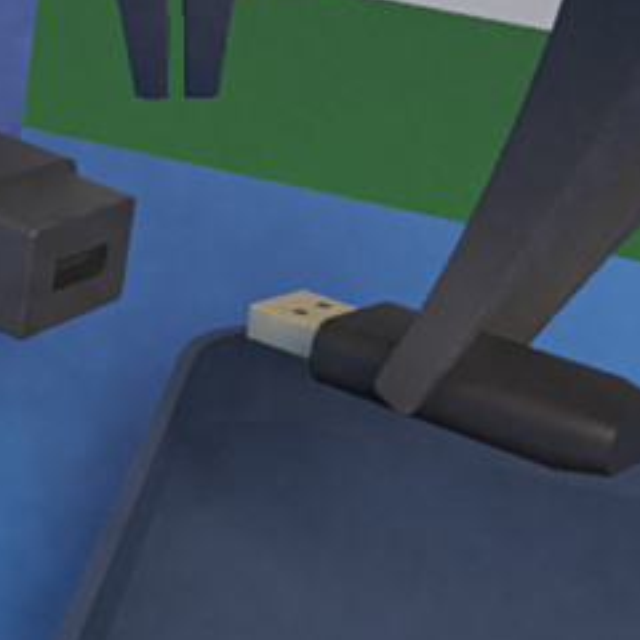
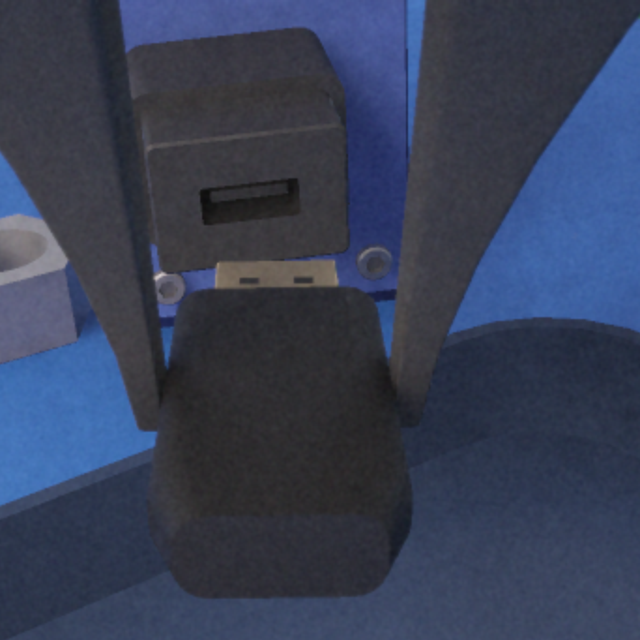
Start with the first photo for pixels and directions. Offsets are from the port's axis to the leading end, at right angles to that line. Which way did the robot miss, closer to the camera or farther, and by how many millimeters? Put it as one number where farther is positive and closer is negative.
-2.3 mm
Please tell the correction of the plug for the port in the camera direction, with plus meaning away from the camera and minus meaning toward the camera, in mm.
+2.3 mm
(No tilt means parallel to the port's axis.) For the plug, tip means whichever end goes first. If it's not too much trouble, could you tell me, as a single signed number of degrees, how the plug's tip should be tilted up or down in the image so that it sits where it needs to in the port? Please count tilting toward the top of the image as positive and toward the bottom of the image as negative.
+2°
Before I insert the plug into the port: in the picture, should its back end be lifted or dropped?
Dropped
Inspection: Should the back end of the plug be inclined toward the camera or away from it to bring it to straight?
The back end should be inclined 8° away from the camera.
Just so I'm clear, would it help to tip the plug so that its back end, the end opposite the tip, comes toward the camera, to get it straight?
No
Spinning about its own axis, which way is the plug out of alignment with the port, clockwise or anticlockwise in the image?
It's out clockwise.
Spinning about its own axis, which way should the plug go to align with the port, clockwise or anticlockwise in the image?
It should go anticlockwise.
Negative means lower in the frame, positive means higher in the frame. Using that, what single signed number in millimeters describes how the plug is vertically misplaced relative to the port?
+4.3 mm
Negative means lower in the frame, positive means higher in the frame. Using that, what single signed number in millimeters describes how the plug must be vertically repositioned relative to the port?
-4.3 mm
